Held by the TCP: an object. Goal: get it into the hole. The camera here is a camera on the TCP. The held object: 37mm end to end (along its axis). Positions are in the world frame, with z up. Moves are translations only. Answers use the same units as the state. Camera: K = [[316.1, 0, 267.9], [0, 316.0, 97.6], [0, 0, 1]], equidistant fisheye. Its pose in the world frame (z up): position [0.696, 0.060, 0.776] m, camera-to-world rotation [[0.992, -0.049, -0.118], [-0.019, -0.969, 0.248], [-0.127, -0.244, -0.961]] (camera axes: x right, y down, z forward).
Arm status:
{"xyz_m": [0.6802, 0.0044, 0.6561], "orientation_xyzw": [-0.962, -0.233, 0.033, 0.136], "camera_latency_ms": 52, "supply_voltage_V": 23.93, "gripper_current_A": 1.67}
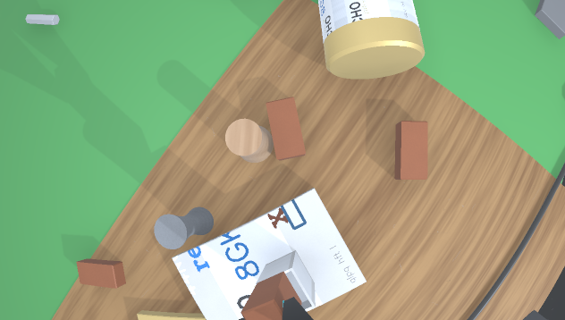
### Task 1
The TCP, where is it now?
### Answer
[0.6802, 0.0044, 0.6561]
